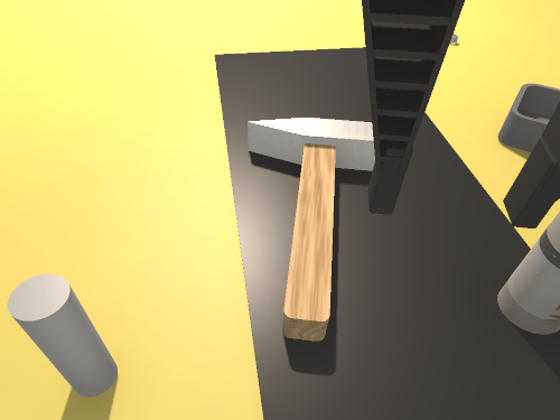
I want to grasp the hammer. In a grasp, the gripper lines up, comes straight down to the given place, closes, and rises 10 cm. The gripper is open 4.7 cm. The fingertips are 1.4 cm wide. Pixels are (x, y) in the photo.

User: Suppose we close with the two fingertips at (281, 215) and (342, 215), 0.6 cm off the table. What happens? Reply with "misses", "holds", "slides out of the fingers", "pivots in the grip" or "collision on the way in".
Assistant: pivots in the grip
